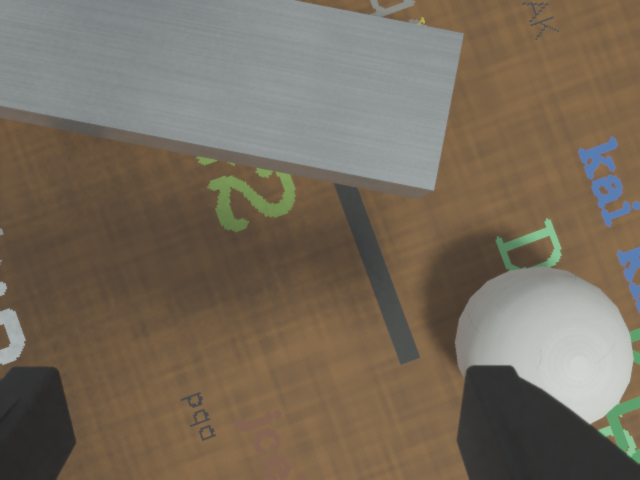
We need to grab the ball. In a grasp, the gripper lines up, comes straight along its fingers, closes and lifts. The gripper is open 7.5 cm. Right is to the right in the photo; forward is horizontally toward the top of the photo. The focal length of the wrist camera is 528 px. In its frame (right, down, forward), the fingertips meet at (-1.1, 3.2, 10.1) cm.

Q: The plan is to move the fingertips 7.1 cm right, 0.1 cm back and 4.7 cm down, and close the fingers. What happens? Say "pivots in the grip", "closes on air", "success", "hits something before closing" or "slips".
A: success

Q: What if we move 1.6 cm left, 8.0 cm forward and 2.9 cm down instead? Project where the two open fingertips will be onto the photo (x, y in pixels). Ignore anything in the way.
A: (63, 47) and (364, 47)

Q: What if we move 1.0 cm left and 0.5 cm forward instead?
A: (17, 381) and (408, 379)

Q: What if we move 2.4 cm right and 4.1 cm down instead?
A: (230, 362) and (509, 361)
